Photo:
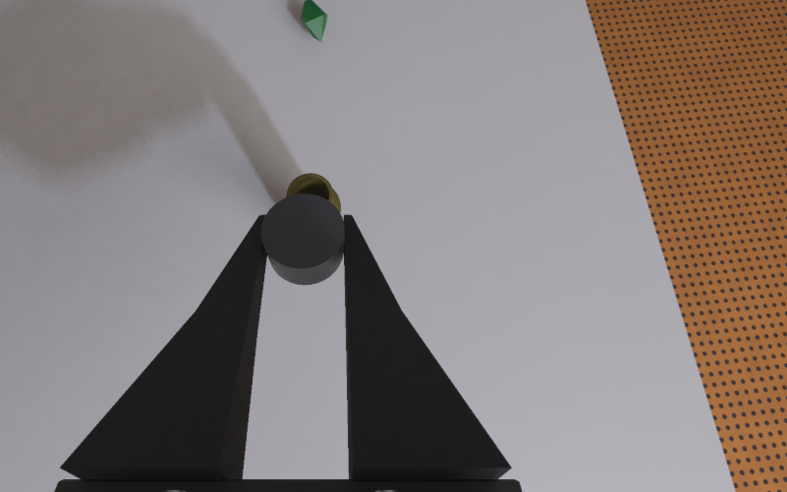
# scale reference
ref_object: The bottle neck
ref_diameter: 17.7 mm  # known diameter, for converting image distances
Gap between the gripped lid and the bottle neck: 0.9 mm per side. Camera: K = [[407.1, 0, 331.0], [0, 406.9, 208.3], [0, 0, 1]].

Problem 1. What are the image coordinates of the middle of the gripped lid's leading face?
[306, 249]

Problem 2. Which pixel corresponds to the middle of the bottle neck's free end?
[310, 195]

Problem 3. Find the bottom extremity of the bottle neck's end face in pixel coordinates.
[309, 218]

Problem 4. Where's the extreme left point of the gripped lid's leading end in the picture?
[268, 249]

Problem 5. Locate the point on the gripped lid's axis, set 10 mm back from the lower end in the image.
[303, 235]

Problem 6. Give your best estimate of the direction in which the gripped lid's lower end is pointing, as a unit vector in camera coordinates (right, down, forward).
[0.02, 0.49, 0.87]

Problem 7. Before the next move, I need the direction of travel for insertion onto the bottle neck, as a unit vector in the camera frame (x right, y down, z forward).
[0.00, 0.24, 0.97]

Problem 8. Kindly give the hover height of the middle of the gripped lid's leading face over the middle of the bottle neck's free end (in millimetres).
17.3 mm

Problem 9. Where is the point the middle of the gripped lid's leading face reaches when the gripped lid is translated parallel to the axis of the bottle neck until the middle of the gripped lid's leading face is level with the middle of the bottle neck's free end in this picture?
[309, 256]

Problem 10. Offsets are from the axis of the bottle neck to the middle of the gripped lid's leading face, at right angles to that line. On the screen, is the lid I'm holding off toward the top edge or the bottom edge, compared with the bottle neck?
bottom

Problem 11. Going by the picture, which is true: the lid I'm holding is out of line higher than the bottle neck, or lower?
lower

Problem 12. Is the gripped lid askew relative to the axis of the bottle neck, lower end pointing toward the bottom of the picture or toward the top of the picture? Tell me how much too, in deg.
Down, 15°

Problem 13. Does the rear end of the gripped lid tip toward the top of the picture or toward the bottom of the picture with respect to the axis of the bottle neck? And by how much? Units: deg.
Up, 15°
